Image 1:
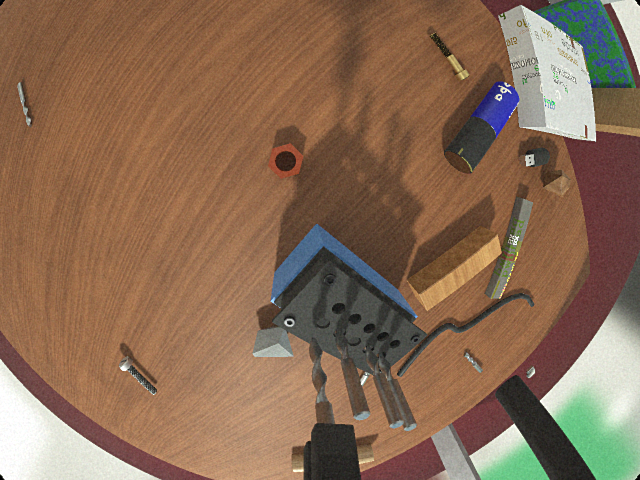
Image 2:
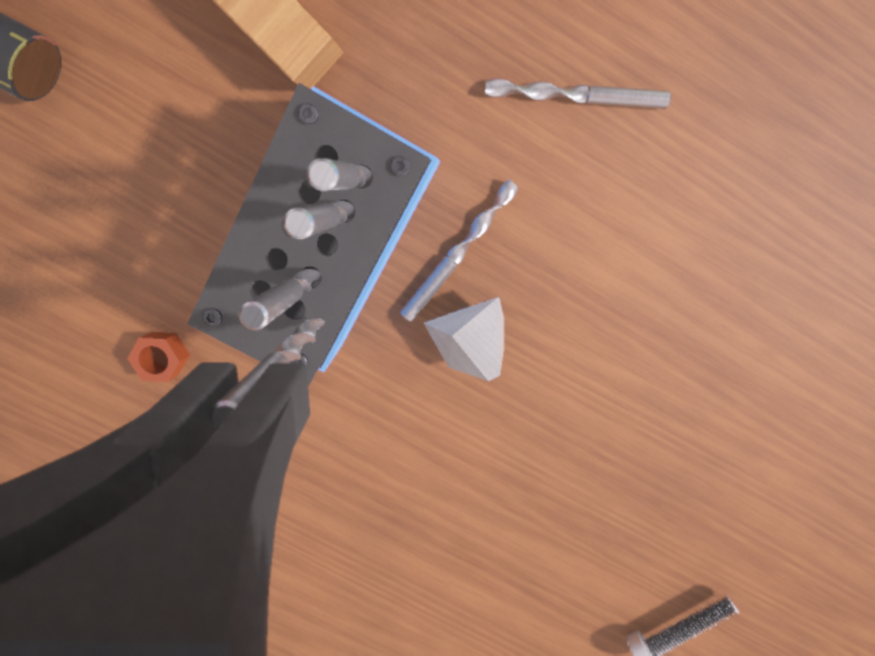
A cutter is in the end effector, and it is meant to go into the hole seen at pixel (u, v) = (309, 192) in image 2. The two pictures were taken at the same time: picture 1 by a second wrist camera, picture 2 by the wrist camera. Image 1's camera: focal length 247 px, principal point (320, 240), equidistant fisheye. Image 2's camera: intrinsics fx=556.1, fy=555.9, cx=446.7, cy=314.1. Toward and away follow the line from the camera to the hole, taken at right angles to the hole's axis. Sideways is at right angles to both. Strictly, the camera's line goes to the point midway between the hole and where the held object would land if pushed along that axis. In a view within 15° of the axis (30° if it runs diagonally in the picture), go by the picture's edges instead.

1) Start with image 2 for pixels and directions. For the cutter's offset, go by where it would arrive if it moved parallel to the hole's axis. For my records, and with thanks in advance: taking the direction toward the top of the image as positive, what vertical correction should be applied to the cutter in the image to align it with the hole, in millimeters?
+30 mm
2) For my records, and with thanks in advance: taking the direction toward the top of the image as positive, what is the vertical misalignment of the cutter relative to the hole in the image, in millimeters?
-30 mm
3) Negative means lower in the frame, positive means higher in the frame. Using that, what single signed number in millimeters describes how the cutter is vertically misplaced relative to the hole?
-30 mm
